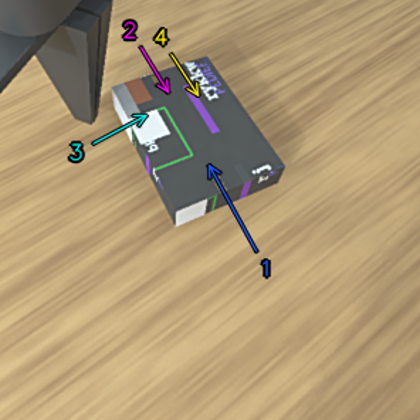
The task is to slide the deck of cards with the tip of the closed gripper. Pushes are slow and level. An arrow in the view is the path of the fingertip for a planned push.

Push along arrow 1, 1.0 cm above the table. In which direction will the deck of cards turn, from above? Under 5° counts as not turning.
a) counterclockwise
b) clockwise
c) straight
c
